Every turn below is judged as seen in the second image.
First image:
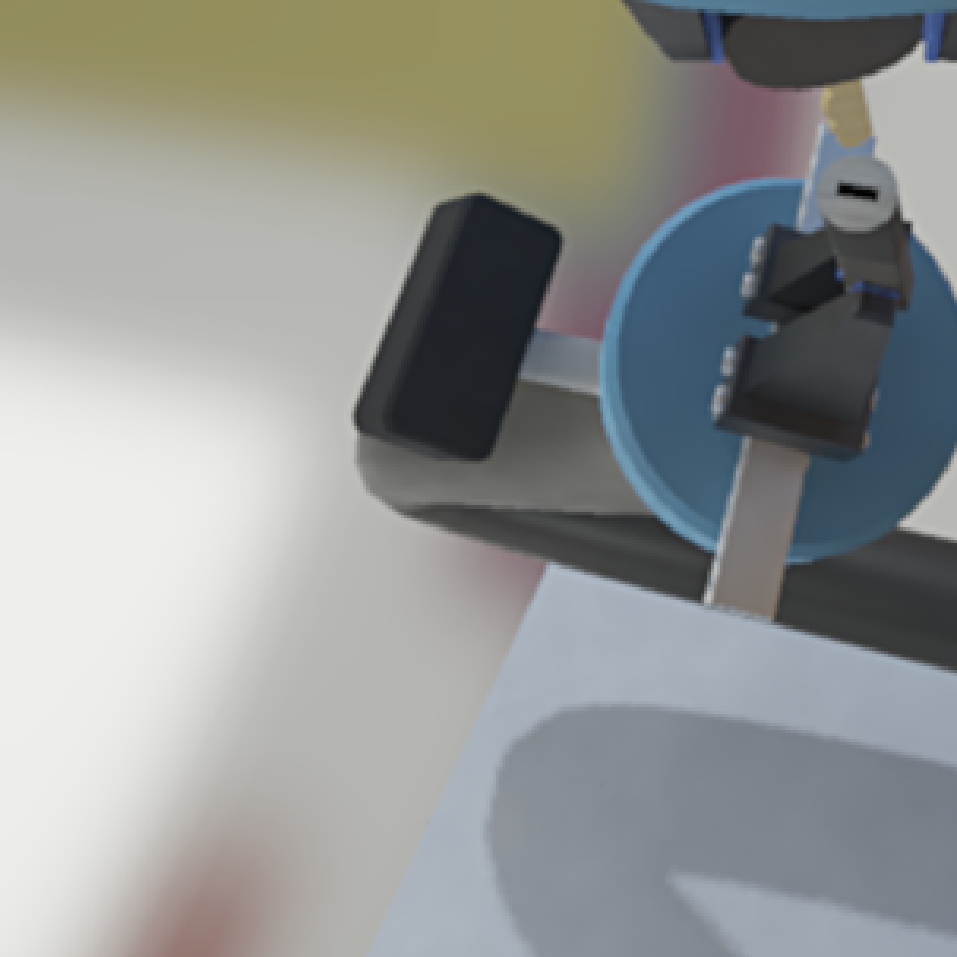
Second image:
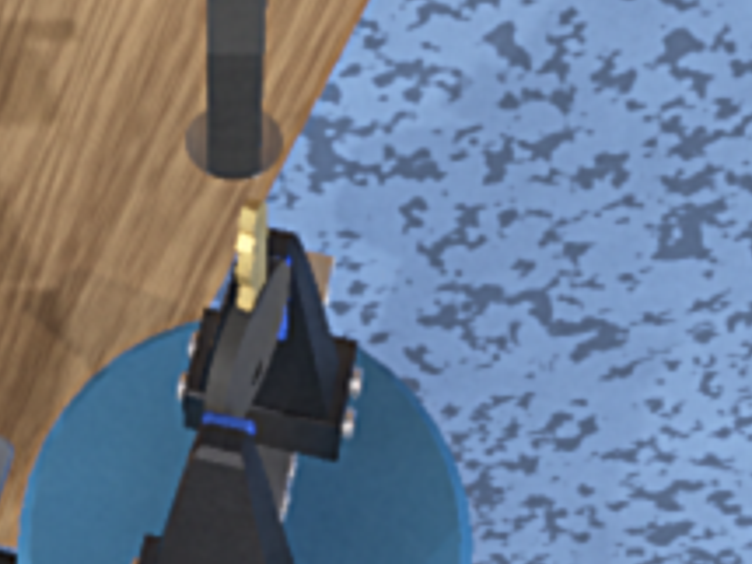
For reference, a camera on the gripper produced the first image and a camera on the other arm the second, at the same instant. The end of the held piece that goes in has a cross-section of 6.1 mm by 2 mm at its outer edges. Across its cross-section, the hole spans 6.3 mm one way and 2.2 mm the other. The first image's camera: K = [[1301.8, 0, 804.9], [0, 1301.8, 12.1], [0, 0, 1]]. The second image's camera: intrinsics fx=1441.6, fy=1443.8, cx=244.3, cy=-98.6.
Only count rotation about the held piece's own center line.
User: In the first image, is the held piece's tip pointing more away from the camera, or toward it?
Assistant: Away
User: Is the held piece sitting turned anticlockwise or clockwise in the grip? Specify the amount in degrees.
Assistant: Clockwise, 10°
